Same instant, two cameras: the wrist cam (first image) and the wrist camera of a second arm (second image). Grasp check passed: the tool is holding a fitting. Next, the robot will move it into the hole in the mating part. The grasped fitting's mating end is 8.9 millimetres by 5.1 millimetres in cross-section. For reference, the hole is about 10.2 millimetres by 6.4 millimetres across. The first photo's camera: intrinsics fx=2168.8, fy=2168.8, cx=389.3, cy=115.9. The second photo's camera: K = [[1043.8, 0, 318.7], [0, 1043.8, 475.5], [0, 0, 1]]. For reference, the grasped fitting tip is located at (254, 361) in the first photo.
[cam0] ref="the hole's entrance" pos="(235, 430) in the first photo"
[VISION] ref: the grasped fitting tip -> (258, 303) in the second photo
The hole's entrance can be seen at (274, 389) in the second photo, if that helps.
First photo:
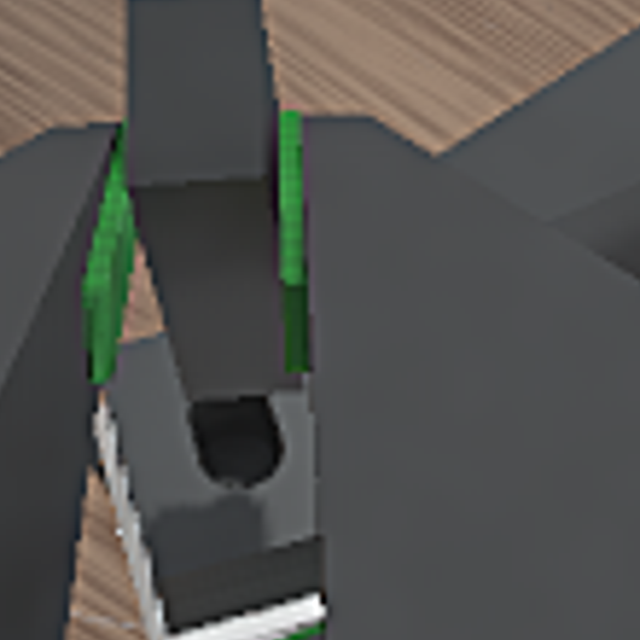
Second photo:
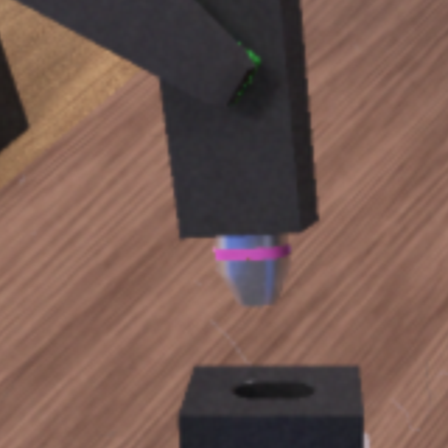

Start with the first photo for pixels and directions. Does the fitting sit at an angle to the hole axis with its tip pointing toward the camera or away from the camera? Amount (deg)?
away, 5°
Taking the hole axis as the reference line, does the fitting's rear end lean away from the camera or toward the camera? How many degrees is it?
toward, 5°
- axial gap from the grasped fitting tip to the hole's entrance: 11.5 mm
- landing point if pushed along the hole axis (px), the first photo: (264, 440)
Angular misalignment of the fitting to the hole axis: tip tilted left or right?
right
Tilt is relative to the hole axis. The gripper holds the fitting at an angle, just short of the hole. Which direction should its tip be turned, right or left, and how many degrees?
Left, 3 degrees
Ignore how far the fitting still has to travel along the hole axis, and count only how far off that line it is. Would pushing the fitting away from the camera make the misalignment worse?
No
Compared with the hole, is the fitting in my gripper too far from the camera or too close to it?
It's too close to the camera.
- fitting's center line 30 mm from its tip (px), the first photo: (207, 147)
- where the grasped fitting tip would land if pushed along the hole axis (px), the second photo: (260, 394)
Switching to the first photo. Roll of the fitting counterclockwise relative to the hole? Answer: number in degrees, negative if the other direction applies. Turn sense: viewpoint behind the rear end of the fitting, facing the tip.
-14
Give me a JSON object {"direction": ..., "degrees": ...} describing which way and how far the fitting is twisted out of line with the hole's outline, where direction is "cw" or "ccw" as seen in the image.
{"direction": "cw", "degrees": 14}
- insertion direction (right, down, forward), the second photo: [0.00, 0.91, 0.43]
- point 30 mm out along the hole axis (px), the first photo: (203, 205)
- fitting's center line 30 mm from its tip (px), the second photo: (229, 28)
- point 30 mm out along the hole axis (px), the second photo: (269, 138)
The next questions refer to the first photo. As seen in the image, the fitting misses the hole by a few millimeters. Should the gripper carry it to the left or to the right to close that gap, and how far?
To the left, 2.2 mm
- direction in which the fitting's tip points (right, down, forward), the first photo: [0.05, 0.55, 0.83]
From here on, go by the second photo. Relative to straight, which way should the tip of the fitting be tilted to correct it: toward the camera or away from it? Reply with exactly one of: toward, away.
away
